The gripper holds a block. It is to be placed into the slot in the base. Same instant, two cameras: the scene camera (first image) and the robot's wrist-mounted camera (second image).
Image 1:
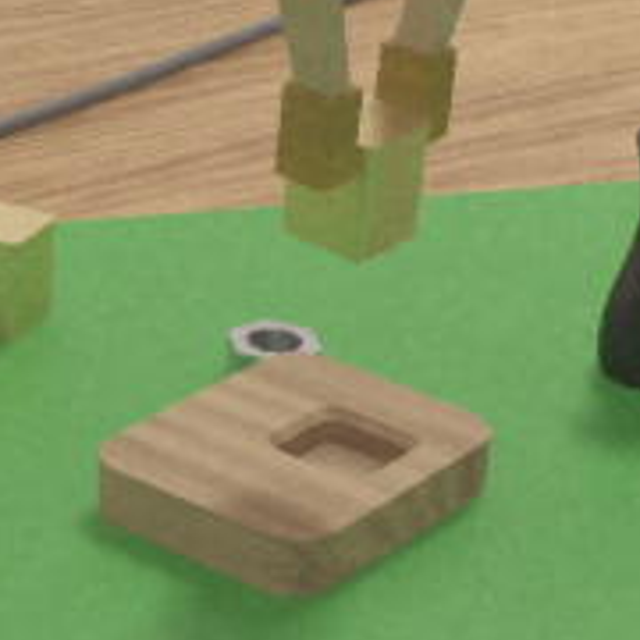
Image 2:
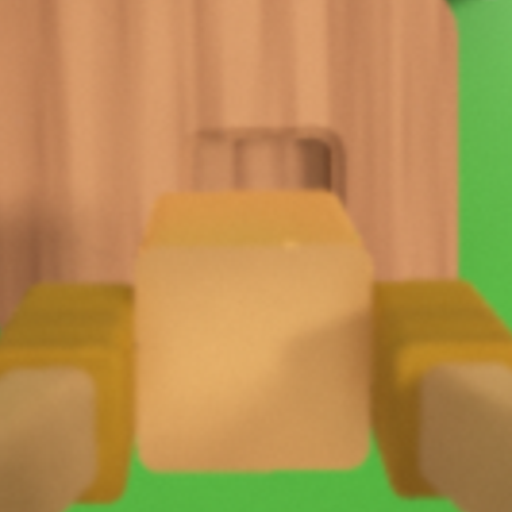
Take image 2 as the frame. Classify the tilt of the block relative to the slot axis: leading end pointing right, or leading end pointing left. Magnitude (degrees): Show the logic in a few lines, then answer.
Leading end at (246, 283)
20 mm back along its center line: (252, 344)
If it were straight, that would be at (259, 334)
The difference has a component of 6.6 px left
At about 11.07 px/mm, that's 6.6 / 11.07 = 0.6 mm
Its tail end leans asin(0.6 / 20) = 2° that way, so its leading end points right
So: Right, 2°
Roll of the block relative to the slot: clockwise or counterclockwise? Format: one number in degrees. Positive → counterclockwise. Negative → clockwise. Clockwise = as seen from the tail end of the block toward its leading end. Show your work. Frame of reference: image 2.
Across its leading end, its midline runs from (153, 284) to (340, 282)
Matched to the slot, that would run from (153, 285) to (340, 280)
So it's rolled about 1° clockwise
So: -1
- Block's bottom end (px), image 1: (348, 231)
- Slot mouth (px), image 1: (343, 441)
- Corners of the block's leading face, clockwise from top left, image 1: (276, 229), (338, 200), (419, 234), (358, 264)
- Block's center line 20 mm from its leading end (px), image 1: (359, 139)
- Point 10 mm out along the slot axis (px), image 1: (347, 397)
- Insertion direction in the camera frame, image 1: [-0.09, 0.89, 0.45]
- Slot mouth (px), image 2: (263, 210)
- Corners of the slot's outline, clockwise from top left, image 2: (191, 142), (332, 138), (334, 276), (195, 281)
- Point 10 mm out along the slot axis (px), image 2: (268, 221)
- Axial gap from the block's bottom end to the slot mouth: 48.4 mm
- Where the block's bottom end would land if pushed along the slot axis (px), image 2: (229, 210)
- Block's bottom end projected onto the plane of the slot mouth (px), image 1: (328, 449)
